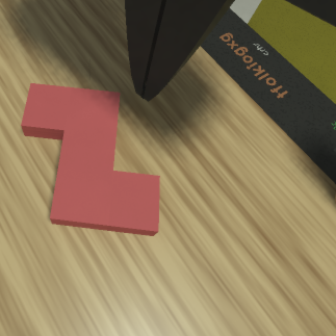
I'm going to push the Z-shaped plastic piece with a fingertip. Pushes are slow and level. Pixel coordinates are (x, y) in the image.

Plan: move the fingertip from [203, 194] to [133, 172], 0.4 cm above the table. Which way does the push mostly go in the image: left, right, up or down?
left

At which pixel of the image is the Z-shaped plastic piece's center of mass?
[87, 154]

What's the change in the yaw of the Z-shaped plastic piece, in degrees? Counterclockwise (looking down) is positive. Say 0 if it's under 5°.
0
